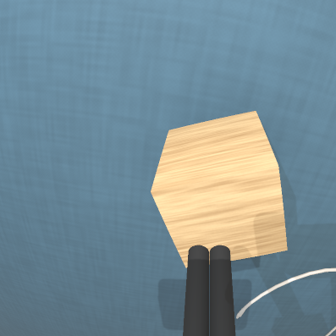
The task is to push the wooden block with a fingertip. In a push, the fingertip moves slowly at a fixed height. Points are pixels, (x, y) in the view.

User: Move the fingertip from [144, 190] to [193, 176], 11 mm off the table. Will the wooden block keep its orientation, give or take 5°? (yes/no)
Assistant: yes
